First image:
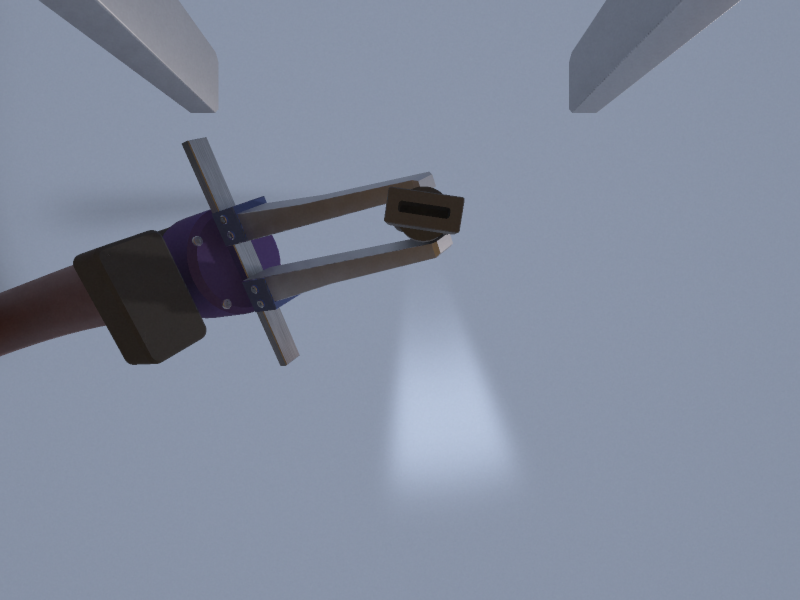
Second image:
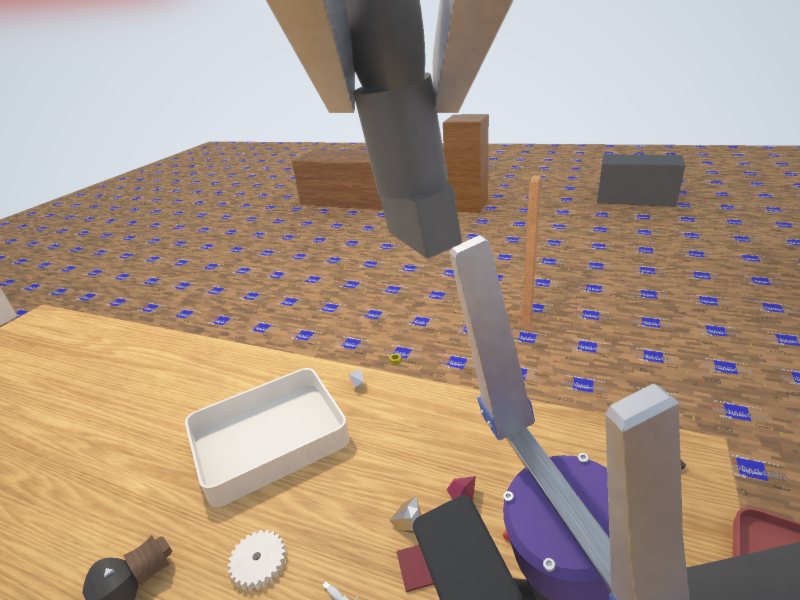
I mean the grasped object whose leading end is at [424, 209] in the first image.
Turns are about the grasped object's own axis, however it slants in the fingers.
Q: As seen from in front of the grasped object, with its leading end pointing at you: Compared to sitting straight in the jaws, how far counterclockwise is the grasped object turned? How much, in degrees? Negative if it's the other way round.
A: -26.7
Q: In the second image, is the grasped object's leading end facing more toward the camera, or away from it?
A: away
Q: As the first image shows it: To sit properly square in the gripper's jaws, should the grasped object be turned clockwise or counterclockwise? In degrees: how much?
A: 26.7° counterclockwise
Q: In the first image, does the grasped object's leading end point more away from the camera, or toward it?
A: toward
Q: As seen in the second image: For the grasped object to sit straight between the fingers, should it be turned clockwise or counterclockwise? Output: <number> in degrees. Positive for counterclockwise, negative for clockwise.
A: -26.7
